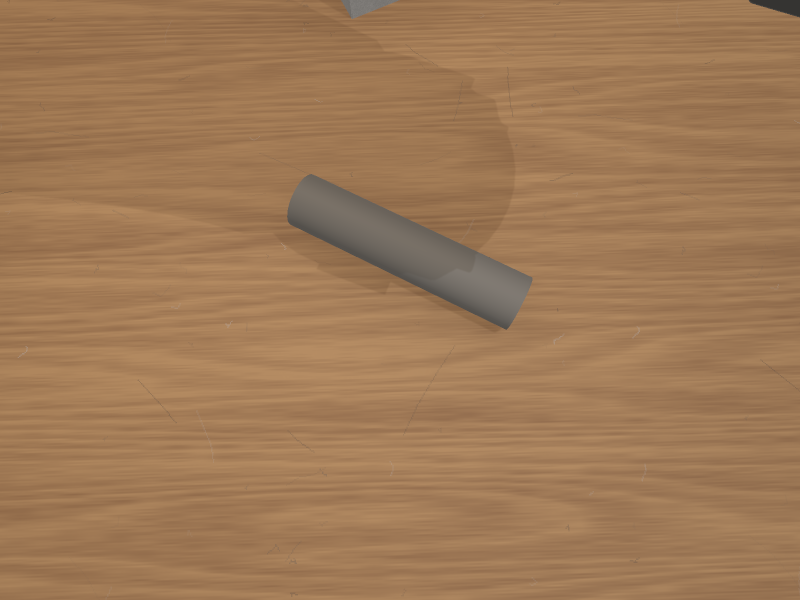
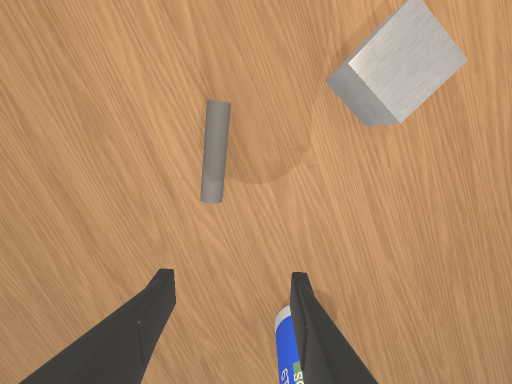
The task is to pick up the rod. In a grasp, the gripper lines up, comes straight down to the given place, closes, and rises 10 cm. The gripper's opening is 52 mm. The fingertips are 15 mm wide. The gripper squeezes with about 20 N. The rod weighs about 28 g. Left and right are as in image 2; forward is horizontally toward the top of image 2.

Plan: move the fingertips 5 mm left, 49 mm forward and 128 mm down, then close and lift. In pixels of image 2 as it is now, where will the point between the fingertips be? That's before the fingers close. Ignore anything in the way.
(240, 154)

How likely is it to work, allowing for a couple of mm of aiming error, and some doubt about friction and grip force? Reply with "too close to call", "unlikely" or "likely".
unlikely

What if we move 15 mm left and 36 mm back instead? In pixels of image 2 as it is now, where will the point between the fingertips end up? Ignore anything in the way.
(203, 352)

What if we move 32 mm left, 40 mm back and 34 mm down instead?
(190, 308)

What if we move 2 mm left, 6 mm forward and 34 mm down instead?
(235, 243)

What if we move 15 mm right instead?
(265, 288)

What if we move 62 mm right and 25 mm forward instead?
(376, 238)

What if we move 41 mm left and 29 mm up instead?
(102, 341)

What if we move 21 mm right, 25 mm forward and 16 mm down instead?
(277, 222)
